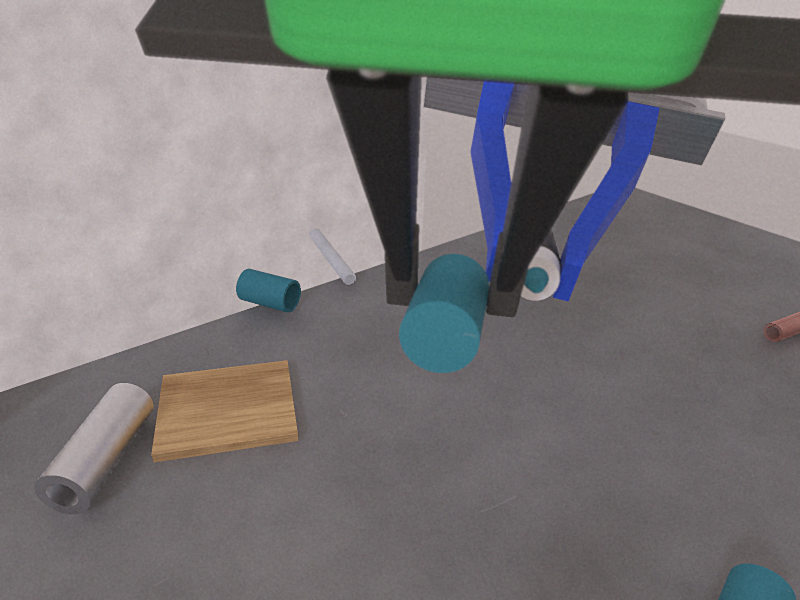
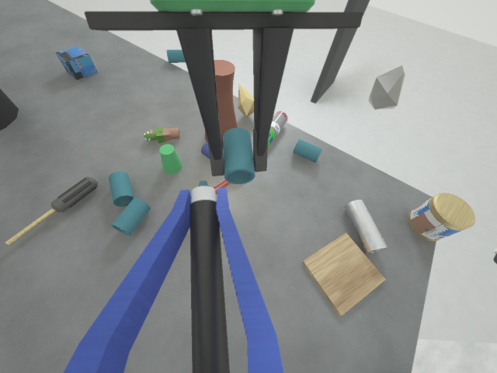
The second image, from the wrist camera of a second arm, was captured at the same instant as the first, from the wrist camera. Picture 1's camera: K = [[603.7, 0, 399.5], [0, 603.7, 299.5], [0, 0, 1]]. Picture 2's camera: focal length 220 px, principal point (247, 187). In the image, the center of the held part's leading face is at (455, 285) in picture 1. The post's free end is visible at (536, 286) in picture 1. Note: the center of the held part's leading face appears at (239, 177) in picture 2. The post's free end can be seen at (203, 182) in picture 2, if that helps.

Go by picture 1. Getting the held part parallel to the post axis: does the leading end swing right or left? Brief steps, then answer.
Leading end at (455, 285)
30 mm back along its center line: (440, 331)
If it were straight, that would be at (446, 326)
The difference has a component of 5.4 px left
At about 3.93 px/mm, that's 5.4 / 3.93 = 1.4 mm
Its rear end leans asin(1.4 / 30) = 3° that way, so its leading end points right
=> Left
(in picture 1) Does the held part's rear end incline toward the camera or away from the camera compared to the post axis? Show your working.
Leading end at (455, 285)
30 mm back along its center line: (440, 331)
If it were straight, that would be at (446, 326)
The difference has a component of 5.1 px away from the camera
At about 3.58 px/mm, that's 5.1 / 3.58 = 1.4 mm
Its rear end leans asin(1.4 / 30) = 3° that way, so its leading end points toward the camera
=> Away
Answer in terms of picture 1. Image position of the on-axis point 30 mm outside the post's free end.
(542, 328)
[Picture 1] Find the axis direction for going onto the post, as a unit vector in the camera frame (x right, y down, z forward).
[0.16, -0.37, 0.91]
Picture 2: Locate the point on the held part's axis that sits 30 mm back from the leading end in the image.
(237, 141)
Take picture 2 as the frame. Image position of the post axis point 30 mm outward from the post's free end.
(201, 143)
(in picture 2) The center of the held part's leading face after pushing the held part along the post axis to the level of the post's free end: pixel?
(240, 180)
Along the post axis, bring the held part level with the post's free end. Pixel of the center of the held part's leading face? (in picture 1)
(455, 282)
